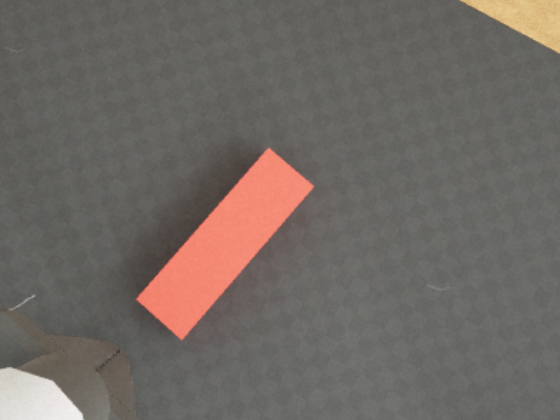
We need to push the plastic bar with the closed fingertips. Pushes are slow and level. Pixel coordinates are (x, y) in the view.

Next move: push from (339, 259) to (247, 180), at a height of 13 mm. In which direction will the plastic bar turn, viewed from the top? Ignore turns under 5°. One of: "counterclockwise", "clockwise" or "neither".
counterclockwise
